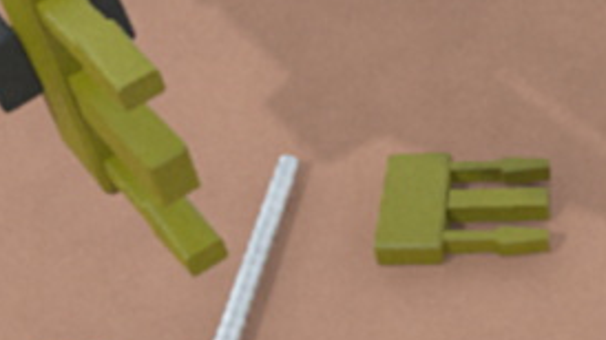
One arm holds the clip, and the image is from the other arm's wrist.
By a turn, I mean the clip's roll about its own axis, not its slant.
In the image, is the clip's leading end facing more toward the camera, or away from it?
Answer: toward
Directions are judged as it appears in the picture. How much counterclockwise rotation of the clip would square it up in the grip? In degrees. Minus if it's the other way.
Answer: 3
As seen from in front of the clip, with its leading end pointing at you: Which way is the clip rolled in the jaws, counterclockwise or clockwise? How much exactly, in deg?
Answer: 3 degrees clockwise
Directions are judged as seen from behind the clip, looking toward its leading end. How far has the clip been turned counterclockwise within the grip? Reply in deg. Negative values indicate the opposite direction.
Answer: 3
